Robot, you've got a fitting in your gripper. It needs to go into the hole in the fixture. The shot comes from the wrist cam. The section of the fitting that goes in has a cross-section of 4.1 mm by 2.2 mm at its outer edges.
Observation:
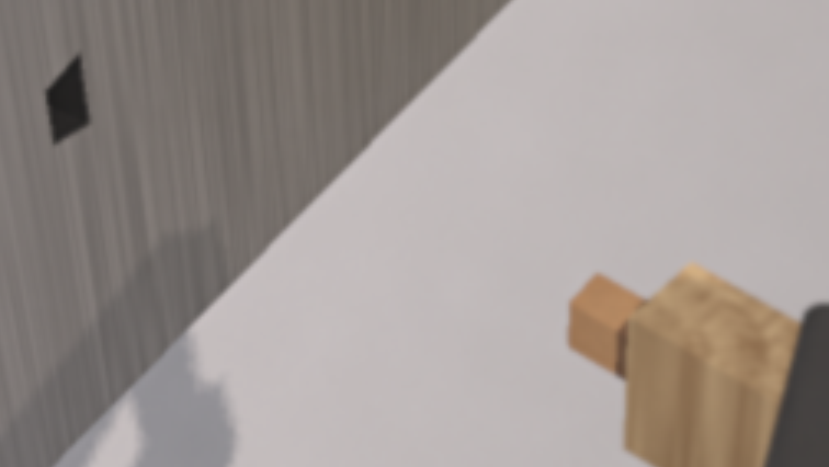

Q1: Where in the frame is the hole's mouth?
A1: [67, 103]
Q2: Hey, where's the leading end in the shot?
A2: [581, 312]
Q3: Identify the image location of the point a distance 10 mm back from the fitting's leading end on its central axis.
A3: [746, 408]
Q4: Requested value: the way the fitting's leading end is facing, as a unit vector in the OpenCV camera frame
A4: [-0.83, -0.43, 0.35]
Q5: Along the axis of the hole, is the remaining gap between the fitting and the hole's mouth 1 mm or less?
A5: No
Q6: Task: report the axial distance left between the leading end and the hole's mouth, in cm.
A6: 2.95 cm
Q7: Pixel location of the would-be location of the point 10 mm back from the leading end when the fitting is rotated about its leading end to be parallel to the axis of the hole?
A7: [763, 389]
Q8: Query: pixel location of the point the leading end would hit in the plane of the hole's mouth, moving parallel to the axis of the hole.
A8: [85, 103]
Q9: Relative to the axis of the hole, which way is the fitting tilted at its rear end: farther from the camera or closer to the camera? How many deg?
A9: Closer, 6.8°
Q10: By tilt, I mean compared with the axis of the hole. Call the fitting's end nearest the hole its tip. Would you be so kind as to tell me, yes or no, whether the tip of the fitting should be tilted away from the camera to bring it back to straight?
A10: No
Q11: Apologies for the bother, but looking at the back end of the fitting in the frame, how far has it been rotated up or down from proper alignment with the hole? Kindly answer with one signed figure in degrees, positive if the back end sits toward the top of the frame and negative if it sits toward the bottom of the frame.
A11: -6.6°
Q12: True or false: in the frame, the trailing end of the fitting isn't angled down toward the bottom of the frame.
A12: False
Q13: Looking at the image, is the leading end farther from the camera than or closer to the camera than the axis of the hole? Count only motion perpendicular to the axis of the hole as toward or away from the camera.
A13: Farther
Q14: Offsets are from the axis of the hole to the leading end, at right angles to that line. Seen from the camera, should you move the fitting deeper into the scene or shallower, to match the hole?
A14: Shallower
